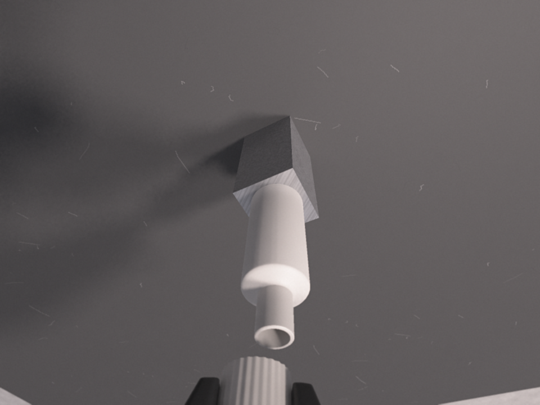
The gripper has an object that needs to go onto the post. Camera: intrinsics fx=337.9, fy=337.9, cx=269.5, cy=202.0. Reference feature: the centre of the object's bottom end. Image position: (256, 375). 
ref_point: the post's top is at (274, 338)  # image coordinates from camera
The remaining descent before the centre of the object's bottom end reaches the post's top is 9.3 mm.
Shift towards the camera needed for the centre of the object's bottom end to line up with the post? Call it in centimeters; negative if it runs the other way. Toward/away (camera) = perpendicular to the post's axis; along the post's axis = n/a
0.36
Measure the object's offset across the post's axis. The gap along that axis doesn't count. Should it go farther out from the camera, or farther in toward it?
Farther in toward the camera, 3.6 mm.
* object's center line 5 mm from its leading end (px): (255, 393)
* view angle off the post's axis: 57°
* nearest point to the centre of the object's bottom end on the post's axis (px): (273, 369)
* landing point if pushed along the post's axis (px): (258, 344)
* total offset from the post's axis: 0.59 cm
